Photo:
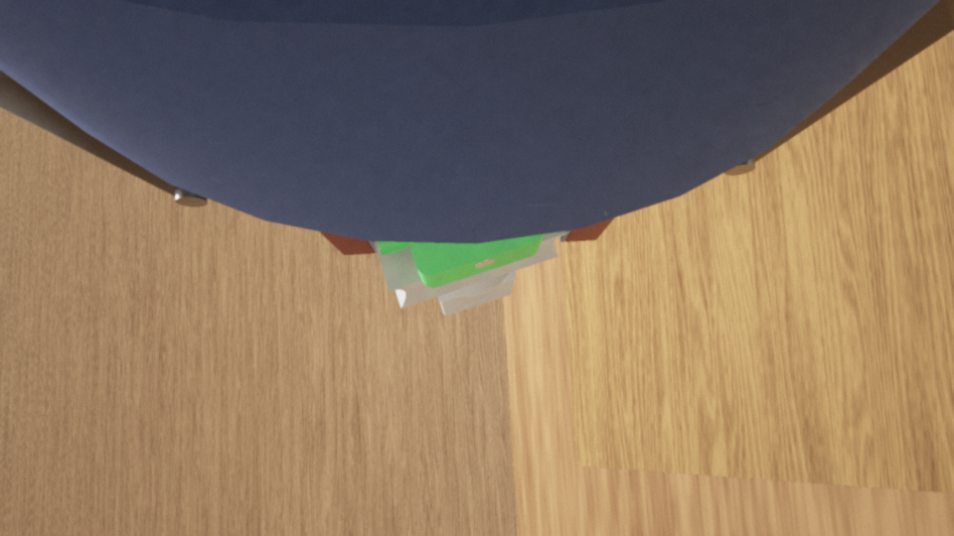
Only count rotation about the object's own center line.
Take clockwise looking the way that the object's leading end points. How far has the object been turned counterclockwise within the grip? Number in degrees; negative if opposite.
15

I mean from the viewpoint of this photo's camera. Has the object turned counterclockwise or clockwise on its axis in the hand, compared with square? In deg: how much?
Counterclockwise, 15°

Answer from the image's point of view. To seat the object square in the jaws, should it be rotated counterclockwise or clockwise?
Clockwise

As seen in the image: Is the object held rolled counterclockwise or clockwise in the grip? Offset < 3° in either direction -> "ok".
Counterclockwise
